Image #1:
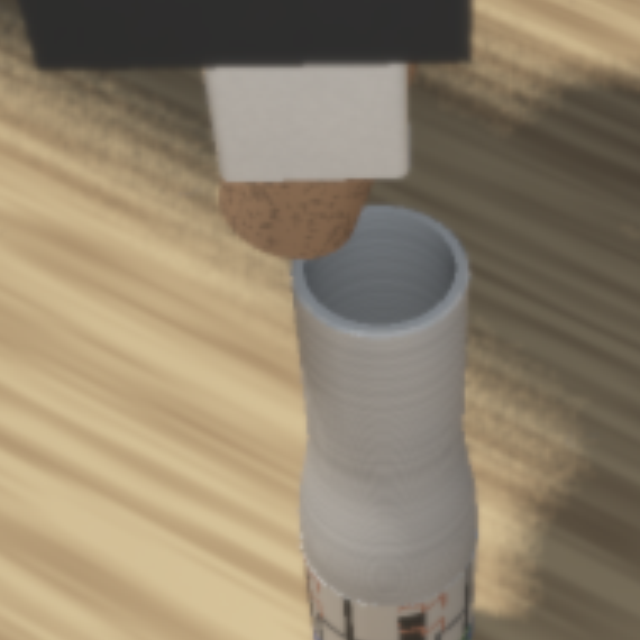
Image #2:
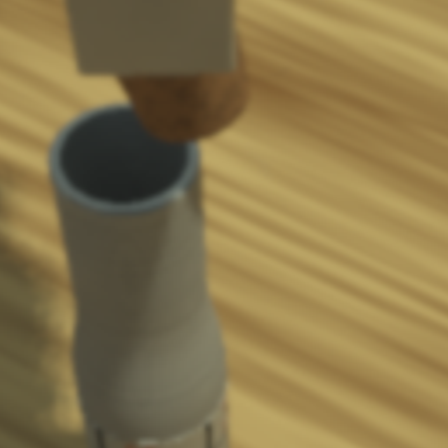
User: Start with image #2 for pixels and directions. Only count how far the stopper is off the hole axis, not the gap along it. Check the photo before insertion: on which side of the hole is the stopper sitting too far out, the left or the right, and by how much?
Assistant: The right, 8.4 mm
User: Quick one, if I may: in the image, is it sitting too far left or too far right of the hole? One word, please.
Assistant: right
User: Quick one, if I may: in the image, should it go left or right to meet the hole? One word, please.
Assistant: left
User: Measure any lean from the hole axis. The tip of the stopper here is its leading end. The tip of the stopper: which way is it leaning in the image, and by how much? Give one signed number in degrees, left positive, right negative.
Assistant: -14°
